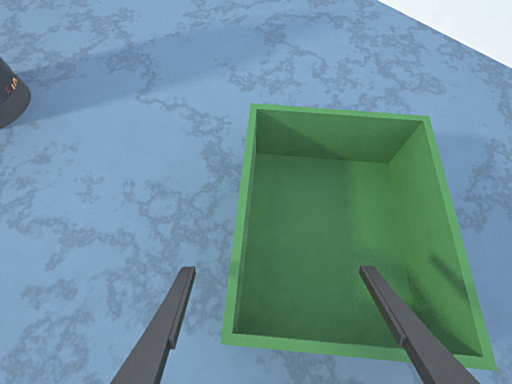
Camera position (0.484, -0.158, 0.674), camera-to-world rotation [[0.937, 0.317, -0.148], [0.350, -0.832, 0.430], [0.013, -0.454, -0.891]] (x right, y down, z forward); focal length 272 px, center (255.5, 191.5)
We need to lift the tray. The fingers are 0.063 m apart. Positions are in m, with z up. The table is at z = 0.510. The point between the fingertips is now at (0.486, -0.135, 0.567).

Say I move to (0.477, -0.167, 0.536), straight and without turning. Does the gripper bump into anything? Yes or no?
Yes

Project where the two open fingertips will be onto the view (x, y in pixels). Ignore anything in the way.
(156, 345) and (299, 343)

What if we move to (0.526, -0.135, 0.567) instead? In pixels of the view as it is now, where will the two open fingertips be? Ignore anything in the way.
(296, 309) and (468, 308)

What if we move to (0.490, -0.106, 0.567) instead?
(233, 209) and (380, 208)

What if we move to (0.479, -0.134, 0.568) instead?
(179, 261) and (343, 260)
